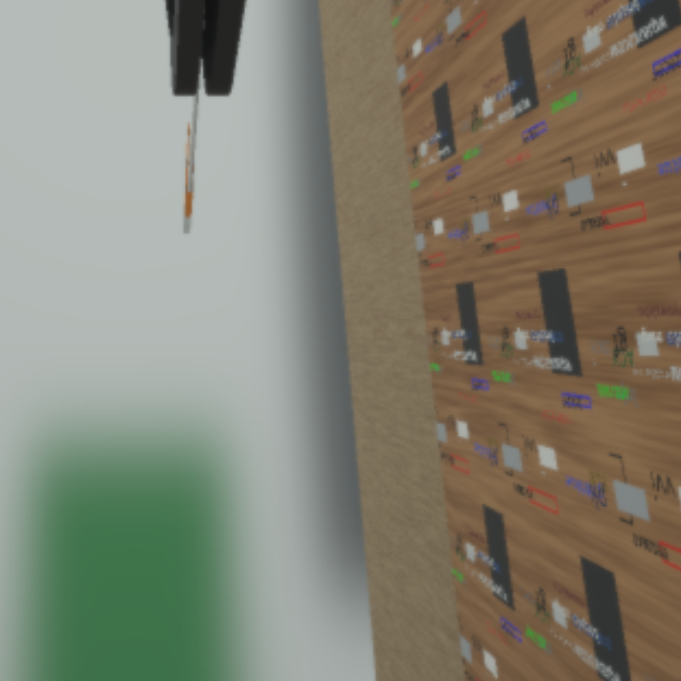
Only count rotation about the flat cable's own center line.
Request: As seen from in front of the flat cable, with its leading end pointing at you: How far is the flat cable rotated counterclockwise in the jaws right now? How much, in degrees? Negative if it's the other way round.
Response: +4
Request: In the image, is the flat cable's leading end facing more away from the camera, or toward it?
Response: away
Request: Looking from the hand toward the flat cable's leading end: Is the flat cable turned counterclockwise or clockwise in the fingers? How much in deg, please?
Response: 4 deg clockwise
